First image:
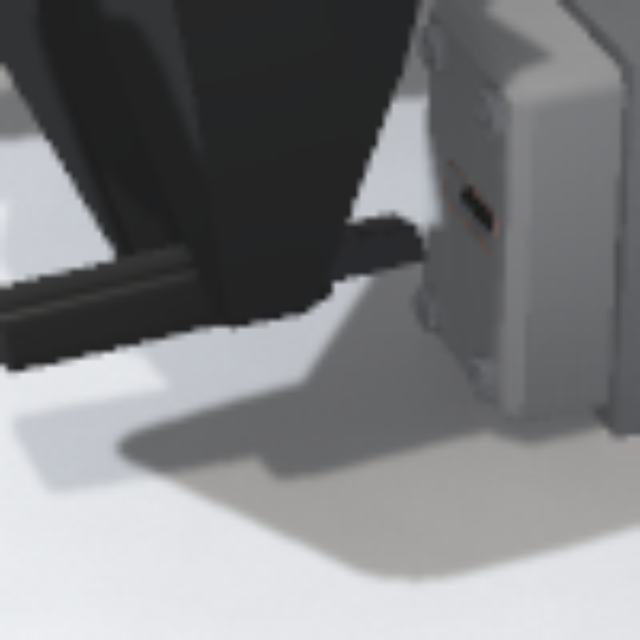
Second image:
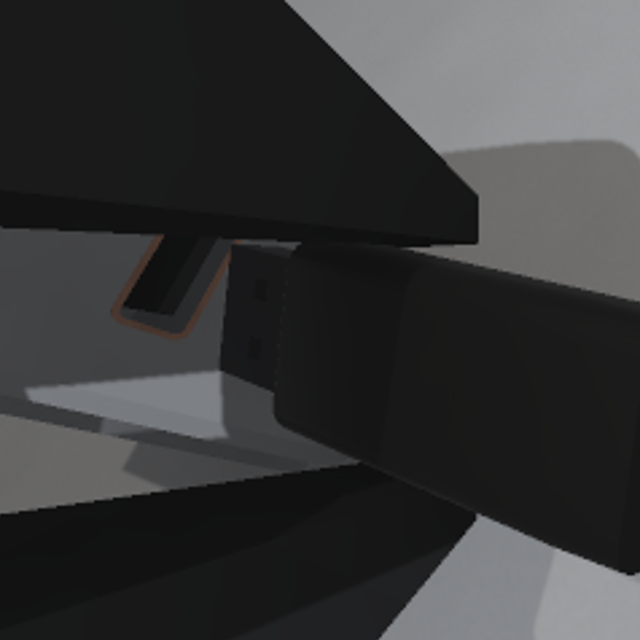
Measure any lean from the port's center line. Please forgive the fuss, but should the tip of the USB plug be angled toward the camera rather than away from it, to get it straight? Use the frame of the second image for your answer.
No

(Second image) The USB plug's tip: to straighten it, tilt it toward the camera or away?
Away, by 3°.

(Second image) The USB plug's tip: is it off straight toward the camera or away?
Toward, by 3°.

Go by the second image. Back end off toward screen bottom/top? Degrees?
Toward screen bottom, 6°

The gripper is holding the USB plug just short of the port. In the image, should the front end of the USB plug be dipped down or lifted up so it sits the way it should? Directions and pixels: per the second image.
down

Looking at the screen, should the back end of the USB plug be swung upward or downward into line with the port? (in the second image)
upward

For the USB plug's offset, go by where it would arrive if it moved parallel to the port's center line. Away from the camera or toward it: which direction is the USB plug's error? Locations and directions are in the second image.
Away from the camera.

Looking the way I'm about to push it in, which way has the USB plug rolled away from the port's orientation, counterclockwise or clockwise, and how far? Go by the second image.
Counterclockwise, 24°.

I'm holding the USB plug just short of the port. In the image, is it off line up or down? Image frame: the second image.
down
